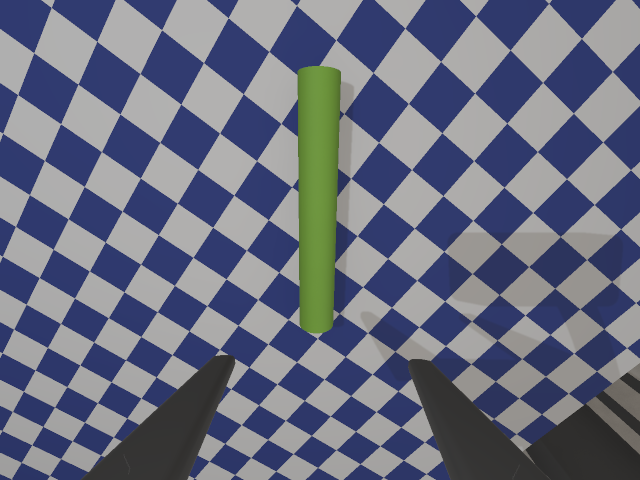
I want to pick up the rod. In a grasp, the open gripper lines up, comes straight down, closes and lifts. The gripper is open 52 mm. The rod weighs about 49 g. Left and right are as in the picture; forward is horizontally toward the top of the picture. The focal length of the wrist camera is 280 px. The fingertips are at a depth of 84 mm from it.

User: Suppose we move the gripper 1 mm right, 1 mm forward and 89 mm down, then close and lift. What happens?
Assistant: It's held firmly, and lifts cleanly.

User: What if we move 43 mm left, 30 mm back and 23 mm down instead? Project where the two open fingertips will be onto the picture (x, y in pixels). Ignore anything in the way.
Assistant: [154, 380] and [279, 383]

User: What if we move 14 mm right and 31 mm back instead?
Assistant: [284, 439] and [441, 443]

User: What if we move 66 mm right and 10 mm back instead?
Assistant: [450, 389] and [621, 392]

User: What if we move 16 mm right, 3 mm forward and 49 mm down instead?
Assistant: [301, 281] and [413, 283]
